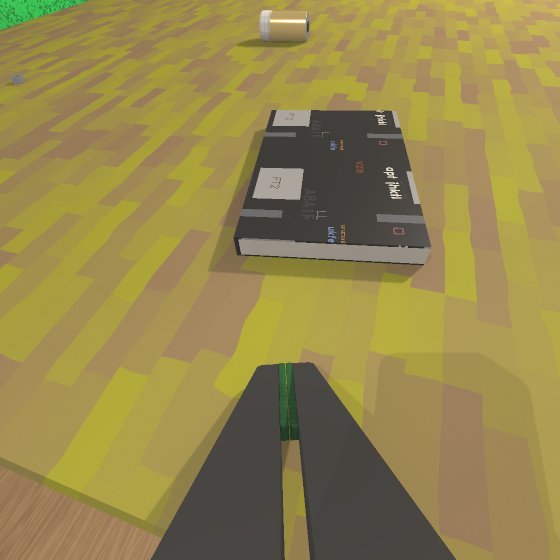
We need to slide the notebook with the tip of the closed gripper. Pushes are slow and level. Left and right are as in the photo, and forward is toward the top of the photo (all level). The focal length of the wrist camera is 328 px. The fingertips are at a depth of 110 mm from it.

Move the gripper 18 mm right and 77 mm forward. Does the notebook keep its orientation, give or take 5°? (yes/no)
yes

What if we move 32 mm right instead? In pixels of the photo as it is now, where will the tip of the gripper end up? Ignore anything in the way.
(381, 366)

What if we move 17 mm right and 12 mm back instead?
(341, 404)
